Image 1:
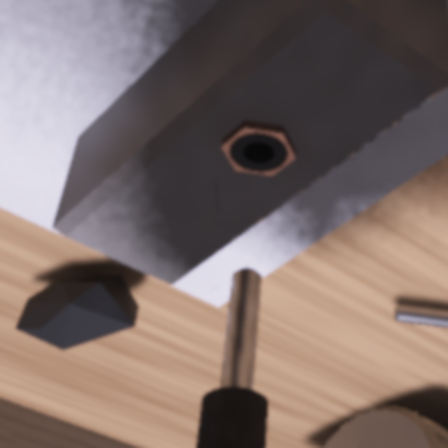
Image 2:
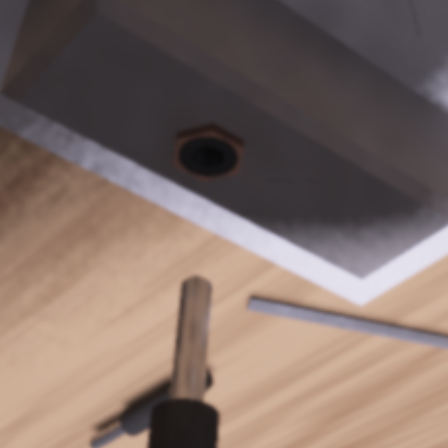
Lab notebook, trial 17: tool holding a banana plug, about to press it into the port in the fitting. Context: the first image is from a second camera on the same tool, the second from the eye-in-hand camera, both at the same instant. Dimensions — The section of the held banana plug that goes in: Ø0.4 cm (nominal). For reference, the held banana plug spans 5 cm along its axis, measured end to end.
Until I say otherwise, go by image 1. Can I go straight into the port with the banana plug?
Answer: Yes. It's lined up and straight, so slide it straight in.
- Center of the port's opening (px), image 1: (258, 152)
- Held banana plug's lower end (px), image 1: (247, 273)
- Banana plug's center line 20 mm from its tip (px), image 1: (233, 418)
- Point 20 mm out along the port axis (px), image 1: (248, 265)
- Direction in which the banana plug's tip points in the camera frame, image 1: [0.00, -0.72, 0.69]
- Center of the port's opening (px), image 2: (208, 157)
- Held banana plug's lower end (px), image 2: (197, 281)
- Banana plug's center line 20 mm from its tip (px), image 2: (183, 431)
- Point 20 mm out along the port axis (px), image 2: (197, 273)
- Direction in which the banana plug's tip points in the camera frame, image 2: [0.00, -0.72, 0.69]
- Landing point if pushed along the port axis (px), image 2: (208, 157)
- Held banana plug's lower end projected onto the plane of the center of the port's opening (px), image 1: (258, 152)
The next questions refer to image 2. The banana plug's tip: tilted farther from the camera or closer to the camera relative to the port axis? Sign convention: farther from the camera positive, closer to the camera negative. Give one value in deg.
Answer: 0
